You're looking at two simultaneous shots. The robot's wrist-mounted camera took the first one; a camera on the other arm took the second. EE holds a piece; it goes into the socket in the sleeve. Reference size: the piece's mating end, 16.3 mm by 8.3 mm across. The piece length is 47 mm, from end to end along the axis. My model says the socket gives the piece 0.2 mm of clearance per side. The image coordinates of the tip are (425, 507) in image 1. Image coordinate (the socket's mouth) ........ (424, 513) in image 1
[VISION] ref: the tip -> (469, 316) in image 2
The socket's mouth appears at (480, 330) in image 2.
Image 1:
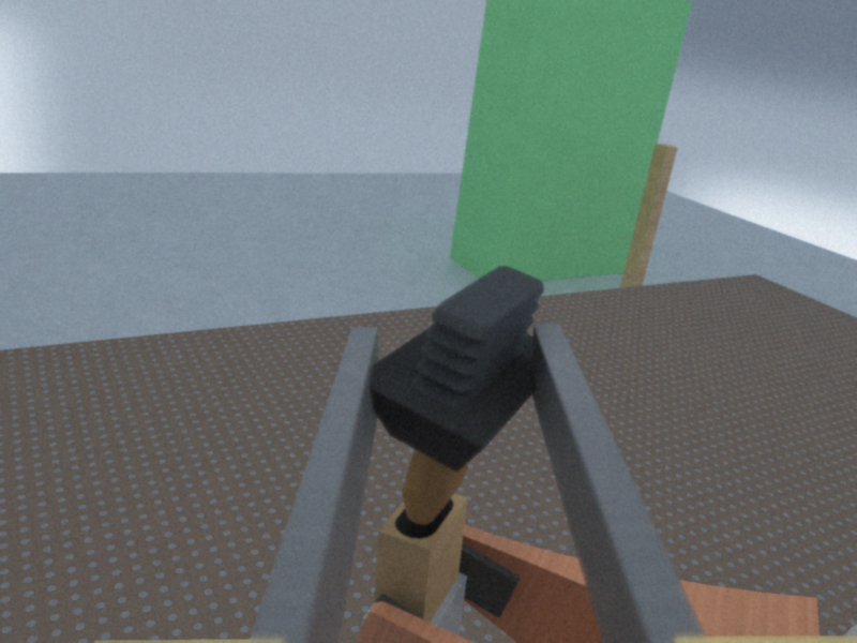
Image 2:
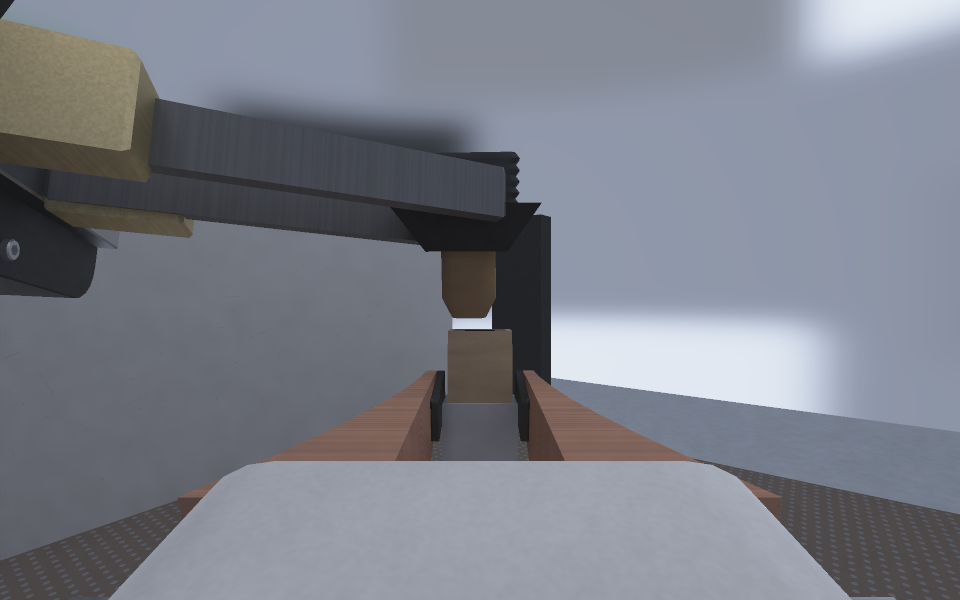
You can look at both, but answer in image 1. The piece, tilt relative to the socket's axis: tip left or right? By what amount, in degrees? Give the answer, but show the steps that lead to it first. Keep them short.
Tip at (425, 507)
30 mm back along its center line: (467, 380)
If it were straight, that would be at (439, 369)
The difference has a component of 28.6 px right
At about 5.63 px/mm, that's 28.6 / 5.63 = 5.1 mm
Its tail end leans asin(5.1 / 30) = 10° that way, so its tip points left
Answer: 10 deg left
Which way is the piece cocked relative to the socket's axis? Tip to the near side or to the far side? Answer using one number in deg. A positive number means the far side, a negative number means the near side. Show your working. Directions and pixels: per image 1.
If it were straight, the piece would be seen about 54° from end-on
It's seen about 50° from end-on
Its tail end leans 54 - 50 = 4° to the near side, so its tip points to the far side
Answer: +4
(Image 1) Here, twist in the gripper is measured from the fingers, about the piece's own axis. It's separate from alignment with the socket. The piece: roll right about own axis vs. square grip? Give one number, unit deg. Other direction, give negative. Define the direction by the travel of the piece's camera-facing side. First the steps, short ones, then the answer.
Across its tip, its midline runs from (414, 500) to (437, 514)
Square in the fingers, that would run from (412, 504) to (439, 510)
So it's rolled about 28° left
Answer: -28
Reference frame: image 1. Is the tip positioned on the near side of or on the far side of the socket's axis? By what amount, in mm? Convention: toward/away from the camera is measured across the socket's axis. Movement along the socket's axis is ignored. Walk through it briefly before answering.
Image 1: tip at (425, 507), socket at (424, 513)
Image 2: tip at (469, 316), socket at (480, 330)
Let g be the gap along the axis, d the offset away from image 1's camera, and s the offset to the right in image 1
s ≈ 0.1 mm
In image 1 it looks 1.1 mm out along the axis: 0.8 g + 0.6 d = 1.1
In image 2 it looks -3.3 mm across the axis (right is positive): 0.93 d + 0.36 s = -3.3
Solving: g = 4.1 mm, d = -3.6 mm
Answer: 3.6 mm to the near side
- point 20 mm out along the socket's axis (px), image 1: (433, 427)
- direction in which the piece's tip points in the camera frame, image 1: [-0.24, 0.86, 0.45]
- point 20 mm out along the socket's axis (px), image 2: (480, 265)
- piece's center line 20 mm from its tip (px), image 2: (468, 250)
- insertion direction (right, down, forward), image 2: [0.00, 1.00, -0.02]
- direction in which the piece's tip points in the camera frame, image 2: [0.01, 0.99, 0.17]
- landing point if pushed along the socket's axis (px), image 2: (469, 330)
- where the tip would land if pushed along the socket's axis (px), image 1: (424, 524)
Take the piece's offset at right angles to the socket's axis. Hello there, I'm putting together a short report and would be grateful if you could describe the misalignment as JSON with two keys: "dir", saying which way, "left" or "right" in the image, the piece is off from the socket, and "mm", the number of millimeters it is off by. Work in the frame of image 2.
{"dir": "left", "mm": 3.3}
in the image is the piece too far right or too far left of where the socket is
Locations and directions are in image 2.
too far left
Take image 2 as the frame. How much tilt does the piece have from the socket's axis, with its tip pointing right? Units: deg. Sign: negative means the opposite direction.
+1
